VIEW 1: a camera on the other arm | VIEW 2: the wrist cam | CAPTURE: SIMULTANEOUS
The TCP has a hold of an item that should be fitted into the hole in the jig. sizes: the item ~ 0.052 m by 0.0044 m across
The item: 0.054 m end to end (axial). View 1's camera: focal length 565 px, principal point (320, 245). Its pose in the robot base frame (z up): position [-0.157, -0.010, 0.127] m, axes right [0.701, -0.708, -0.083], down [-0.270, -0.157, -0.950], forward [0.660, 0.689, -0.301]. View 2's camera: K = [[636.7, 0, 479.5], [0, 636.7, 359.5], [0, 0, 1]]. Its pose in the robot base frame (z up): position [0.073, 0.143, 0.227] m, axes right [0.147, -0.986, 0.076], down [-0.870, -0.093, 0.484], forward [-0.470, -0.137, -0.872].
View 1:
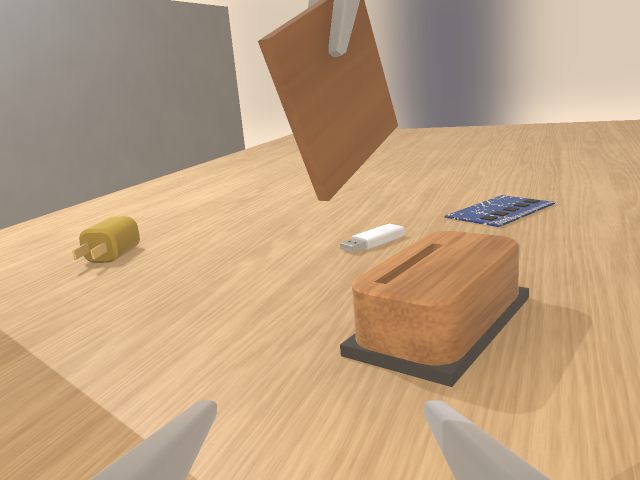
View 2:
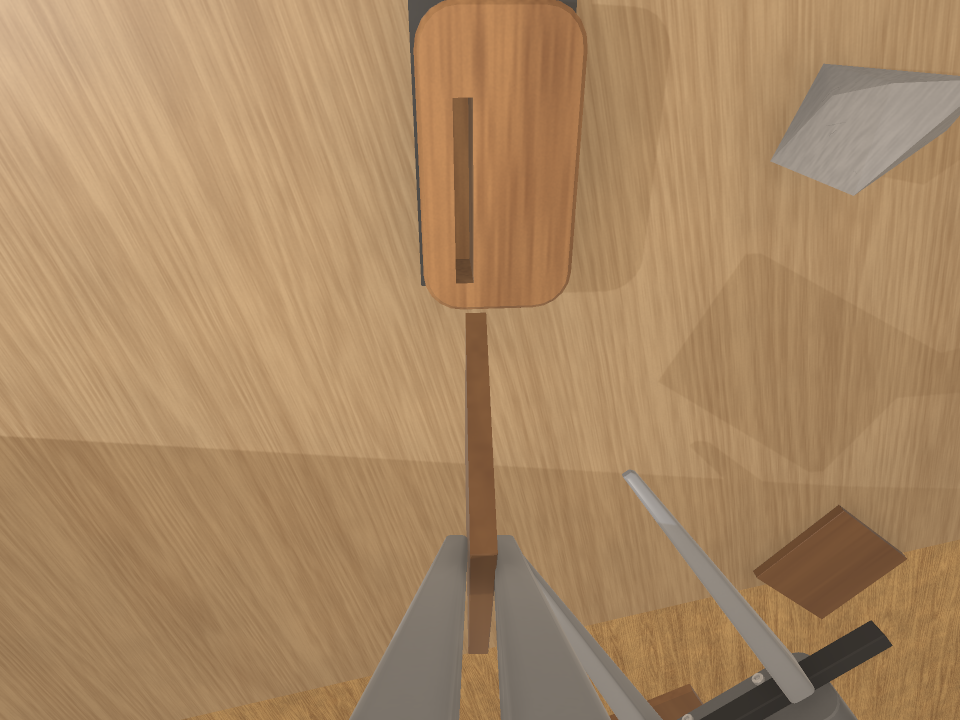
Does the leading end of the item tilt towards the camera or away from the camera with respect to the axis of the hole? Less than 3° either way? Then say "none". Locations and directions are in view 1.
away
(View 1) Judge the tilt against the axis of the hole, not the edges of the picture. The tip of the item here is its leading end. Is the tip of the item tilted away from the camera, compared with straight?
Yes
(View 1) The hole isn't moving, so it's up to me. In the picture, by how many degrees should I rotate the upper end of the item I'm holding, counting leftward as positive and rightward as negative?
-12°
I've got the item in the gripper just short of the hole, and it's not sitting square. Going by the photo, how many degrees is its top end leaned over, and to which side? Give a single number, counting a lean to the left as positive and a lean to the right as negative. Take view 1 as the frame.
12°
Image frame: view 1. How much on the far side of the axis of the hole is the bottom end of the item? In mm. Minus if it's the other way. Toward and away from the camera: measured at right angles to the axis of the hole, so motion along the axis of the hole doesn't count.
-28.8
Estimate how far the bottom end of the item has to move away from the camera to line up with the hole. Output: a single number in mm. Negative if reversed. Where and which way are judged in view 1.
+28.8
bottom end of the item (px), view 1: (361, 160)
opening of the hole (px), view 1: (411, 261)
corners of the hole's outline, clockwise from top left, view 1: (374, 281), (432, 243), (443, 244), (386, 284)
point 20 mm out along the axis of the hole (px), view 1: (409, 216)
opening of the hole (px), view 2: (463, 197)
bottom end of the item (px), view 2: (474, 387)
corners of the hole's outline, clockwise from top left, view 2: (452, 97), (472, 97), (473, 283), (456, 283)
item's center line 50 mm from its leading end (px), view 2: (480, 591)
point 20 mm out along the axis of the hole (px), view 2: (468, 217)
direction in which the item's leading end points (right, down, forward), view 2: [-0.03, -0.76, 0.65]
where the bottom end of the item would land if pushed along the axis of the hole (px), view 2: (463, 304)
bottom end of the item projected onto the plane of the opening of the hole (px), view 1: (369, 289)
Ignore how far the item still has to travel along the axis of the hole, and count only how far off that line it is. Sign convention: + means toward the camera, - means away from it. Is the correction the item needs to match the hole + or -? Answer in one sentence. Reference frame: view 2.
The correction is +.
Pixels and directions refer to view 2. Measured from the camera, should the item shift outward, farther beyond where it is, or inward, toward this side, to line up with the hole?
Inward
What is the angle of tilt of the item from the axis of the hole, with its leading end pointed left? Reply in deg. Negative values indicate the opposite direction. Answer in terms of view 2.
-5
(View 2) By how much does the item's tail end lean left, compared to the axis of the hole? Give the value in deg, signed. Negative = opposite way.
+5
